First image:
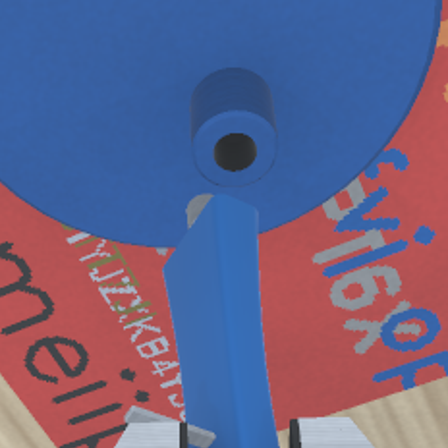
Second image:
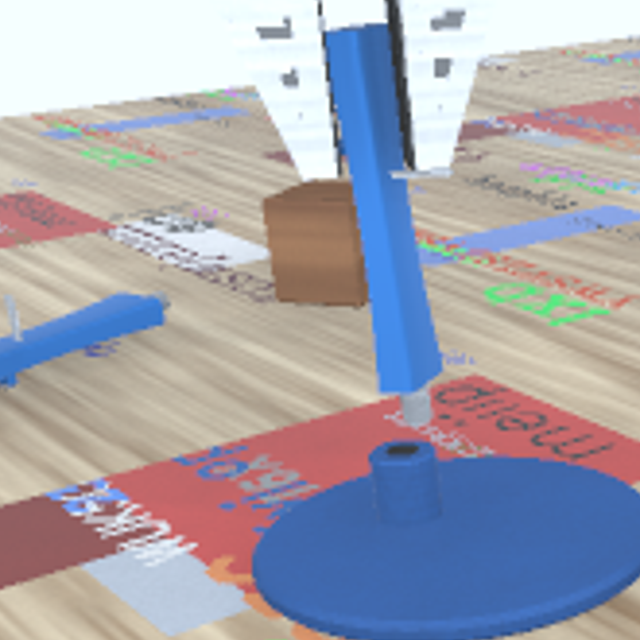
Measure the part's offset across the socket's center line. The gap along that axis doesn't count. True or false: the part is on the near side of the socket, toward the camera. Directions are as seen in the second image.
False

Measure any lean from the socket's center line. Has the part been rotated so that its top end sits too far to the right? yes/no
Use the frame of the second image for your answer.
no

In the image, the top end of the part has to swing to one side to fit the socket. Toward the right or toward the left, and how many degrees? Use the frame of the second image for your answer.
Toward the right, 3°

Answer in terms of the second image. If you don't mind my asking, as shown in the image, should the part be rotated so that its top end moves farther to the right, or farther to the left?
Its top end should move 3° farther to the right.

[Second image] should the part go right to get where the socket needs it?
no

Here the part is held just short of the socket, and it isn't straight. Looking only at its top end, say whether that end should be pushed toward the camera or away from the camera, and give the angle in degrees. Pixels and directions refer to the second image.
Toward the camera, 3°

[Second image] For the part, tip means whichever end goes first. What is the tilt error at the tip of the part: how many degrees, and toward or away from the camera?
3° toward the camera

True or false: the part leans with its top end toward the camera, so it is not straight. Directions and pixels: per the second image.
False
